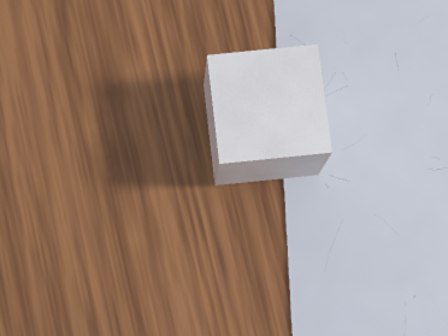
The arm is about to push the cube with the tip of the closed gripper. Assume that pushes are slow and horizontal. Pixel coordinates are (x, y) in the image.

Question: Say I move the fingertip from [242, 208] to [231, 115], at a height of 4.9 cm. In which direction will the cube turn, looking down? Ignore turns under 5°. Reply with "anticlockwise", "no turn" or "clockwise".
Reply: clockwise
